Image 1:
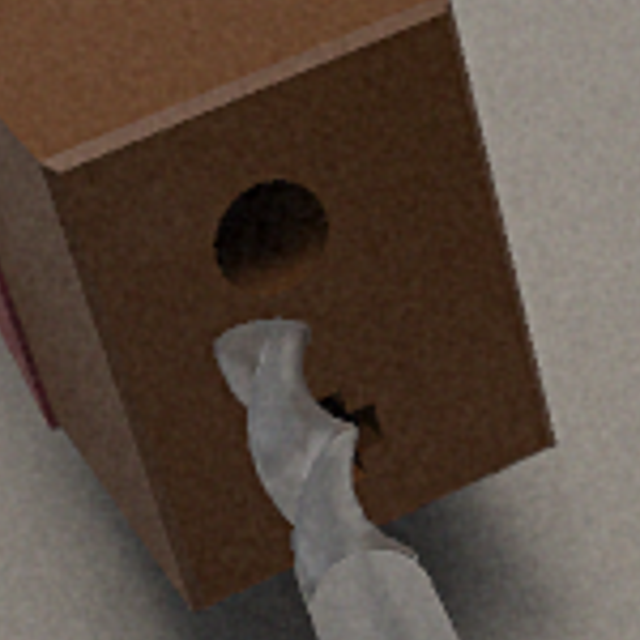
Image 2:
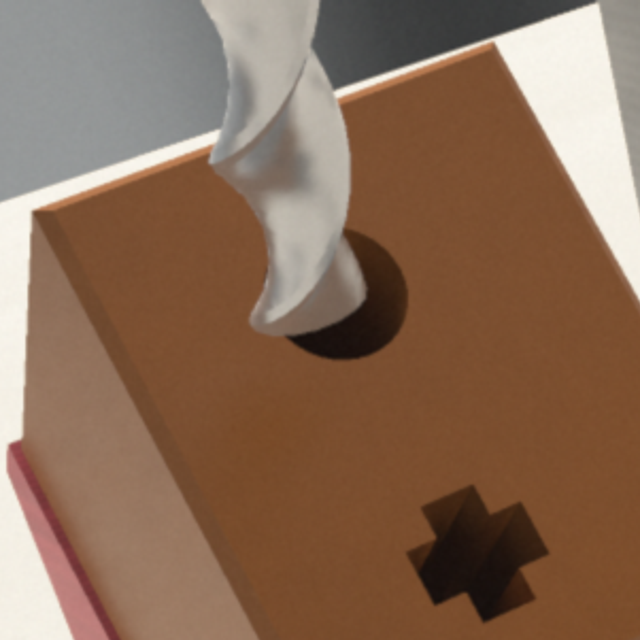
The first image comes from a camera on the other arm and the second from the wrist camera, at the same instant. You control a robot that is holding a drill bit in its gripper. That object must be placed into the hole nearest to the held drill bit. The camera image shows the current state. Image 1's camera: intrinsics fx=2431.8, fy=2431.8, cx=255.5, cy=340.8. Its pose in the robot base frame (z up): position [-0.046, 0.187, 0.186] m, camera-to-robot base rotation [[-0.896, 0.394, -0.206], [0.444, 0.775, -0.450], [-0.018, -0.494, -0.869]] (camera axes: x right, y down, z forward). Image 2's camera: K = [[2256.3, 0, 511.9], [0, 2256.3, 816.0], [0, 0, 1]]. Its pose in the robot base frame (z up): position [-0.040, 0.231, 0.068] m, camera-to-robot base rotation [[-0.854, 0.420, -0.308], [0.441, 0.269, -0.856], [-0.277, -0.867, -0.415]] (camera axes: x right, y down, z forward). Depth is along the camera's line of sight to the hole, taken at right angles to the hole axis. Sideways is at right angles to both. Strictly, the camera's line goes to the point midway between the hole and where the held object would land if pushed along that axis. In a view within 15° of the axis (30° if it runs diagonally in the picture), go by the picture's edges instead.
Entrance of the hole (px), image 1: (271, 237)
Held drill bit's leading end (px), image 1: (262, 340)
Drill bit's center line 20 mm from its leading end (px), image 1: (314, 464)
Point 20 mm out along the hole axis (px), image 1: (389, 349)
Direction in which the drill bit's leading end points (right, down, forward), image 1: [-0.15, -0.37, 0.92]
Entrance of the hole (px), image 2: (336, 293)
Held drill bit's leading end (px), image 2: (308, 305)
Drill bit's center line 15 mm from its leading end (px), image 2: (280, 162)
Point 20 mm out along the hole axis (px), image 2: (395, 108)
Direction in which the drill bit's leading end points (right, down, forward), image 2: [0.00, 0.24, 0.97]
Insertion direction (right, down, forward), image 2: [-0.22, 0.24, 0.94]
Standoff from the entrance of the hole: 7.5 mm
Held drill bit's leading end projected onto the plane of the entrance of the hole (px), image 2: (290, 364)
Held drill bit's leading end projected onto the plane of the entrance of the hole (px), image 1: (223, 299)
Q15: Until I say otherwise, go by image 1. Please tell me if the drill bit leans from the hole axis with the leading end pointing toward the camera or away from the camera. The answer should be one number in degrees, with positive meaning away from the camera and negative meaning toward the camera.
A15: 10.1
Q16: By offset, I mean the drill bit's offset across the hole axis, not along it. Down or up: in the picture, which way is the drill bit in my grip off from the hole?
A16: down
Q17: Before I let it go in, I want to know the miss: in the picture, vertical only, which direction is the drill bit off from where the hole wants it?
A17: Down
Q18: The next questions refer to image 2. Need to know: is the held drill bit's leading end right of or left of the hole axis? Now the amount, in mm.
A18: 1.3 mm left
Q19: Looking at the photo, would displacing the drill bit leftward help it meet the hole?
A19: No
